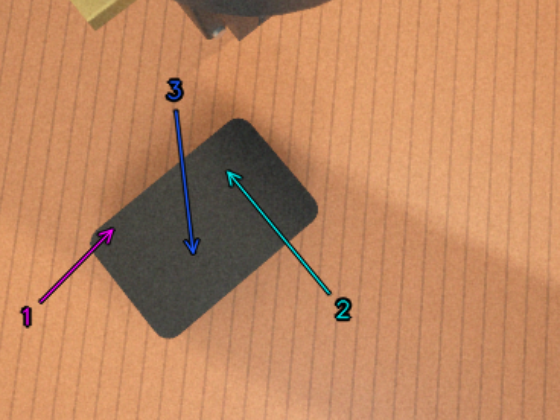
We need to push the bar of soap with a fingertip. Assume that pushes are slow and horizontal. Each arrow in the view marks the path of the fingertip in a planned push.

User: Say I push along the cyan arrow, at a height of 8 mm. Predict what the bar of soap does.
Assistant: It slides, and turns counterclockwise by about 40° (seen from above).
